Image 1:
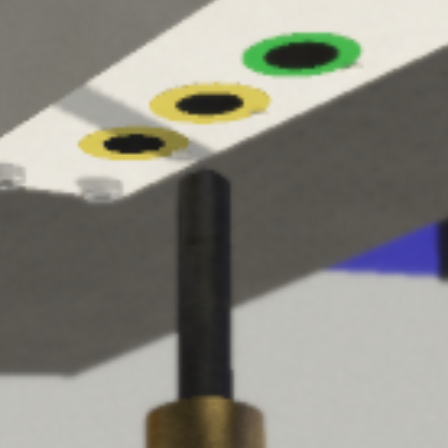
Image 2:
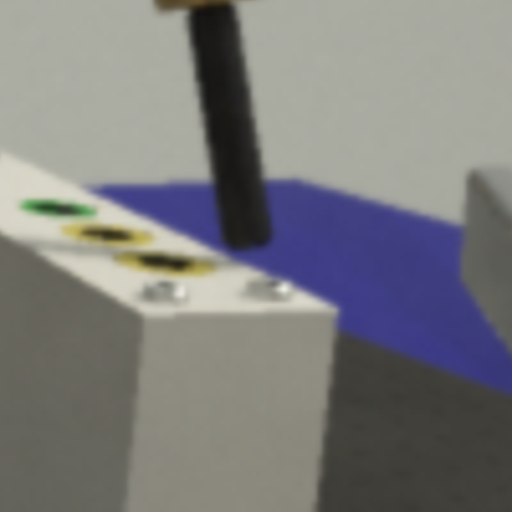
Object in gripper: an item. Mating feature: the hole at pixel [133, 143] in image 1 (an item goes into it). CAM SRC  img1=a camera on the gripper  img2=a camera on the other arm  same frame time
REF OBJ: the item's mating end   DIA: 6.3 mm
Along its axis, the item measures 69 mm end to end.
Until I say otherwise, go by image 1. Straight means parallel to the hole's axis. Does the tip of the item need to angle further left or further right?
Further left

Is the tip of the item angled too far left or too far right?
Too far right

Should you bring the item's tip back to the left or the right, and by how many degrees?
The left, 2°

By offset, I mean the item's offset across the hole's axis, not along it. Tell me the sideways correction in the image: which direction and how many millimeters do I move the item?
Left, 7.8 mm

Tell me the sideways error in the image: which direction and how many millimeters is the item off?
Right, 7.8 mm

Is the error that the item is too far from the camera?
Yes

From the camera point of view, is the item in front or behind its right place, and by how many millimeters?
Behind, 7.2 mm

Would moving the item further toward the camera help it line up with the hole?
Yes

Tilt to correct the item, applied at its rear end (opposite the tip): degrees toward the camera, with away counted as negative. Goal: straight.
-16°

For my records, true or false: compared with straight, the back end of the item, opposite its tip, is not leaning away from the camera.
True
